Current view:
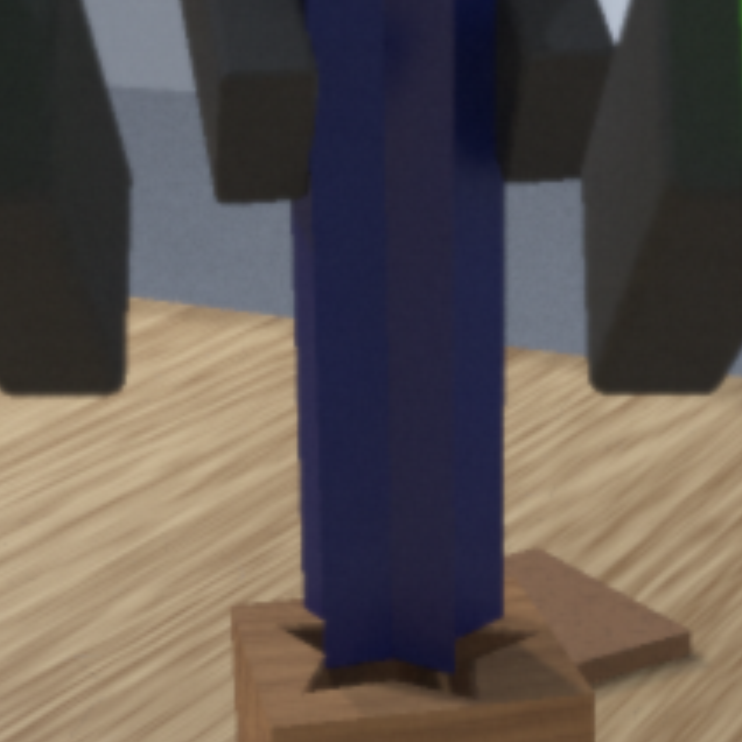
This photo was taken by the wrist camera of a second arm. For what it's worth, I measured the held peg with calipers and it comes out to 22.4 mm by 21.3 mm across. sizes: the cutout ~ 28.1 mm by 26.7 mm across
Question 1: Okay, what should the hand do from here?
Swing the held peg's upper end 5 degrees further from the camera, pivoting on its lower end. Move the held peg 1.4 mm nearer to the camera. Then push it straight in.
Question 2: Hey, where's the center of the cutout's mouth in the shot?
(402, 646)
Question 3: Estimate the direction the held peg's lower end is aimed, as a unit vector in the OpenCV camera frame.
[0.03, 0.93, 0.36]
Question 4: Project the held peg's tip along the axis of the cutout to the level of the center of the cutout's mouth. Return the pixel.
(399, 641)
